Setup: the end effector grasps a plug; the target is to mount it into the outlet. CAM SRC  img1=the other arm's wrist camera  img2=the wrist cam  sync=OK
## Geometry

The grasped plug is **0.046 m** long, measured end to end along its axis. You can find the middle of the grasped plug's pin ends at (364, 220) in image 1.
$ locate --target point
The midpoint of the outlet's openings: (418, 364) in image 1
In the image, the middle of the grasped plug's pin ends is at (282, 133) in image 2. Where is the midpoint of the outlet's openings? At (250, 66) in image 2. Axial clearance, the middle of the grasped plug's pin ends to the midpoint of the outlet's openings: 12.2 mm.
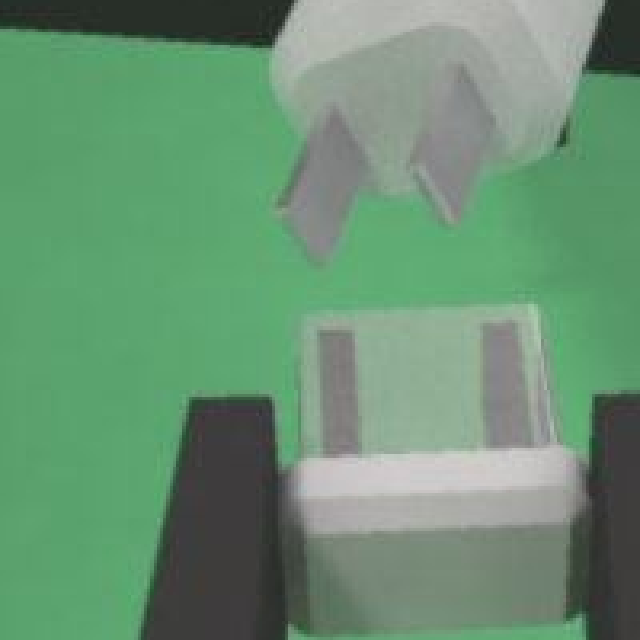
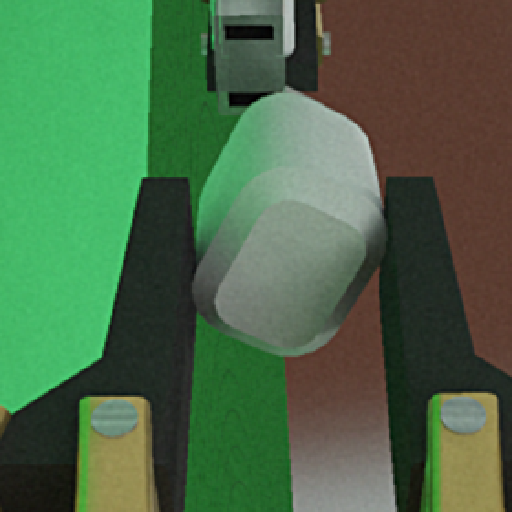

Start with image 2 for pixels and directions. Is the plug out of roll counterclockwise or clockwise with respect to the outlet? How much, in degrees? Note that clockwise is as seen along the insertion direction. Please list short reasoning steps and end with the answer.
Across its leading end, its midline runs from (264, 124) to (300, 142)
Matched to the outlet, that would run from (261, 133) to (303, 133)
So it's rolled about 28° clockwise
Answer: 28 degrees clockwise
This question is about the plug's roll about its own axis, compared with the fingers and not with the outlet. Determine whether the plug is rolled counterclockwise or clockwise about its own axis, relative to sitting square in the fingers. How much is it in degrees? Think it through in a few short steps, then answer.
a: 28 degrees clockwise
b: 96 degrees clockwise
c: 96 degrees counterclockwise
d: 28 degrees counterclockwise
Across its leading end, its midline runs from (264, 124) to (300, 142)
Square in the fingers, that would run from (261, 133) to (303, 133)
So it's rolled about 28° clockwise
Answer: a
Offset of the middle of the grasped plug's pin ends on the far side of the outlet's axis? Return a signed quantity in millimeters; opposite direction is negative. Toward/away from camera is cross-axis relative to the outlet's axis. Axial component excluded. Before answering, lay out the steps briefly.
Image 2: leading end at (282, 133), outlet at (250, 66)
Image 1: leading end at (364, 220), outlet at (418, 364)
Let g be the gap along the axis, d the offset away from image 2's camera, and s the offset to the right in image 2
s ≈ 5.1 mm
In image 2 it looks 9.8 mm out along the axis: 0.58 g + 0.81 d - 0.02 s = 9.8
In image 1 it looks -3.3 mm across the axis (right is positive): -1.0 d + 0.03 s = -3.3
Solving: g = 12.3 mm, d = 3.5 mm
Answer: +3.5
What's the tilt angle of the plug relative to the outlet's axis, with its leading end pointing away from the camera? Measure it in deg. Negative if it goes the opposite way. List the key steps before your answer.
Leading end at (282, 133)
30 mm back along its center line: (286, 219)
If it were straight, that would be at (282, 272)
The difference has a component of 46.6 px towards the camera
At about 5.39 px/mm, that's 46.6 / 5.39 = 8.6 mm
Its rear end leans asin(8.6 / 30) = 17° that way, so its leading end points away from the camera
Answer: +17
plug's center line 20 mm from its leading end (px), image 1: (420, 82)
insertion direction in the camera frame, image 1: [0.09, 0.73, -0.68]
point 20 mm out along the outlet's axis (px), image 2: (248, 147)
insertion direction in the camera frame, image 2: [-0.02, -0.74, 0.67]
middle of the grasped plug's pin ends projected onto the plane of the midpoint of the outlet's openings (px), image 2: (282, 85)
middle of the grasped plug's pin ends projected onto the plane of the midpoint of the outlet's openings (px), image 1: (370, 315)
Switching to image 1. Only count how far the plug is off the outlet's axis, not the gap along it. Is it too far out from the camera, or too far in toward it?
Too far in toward the camera, 5.2 mm.
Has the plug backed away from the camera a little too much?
No
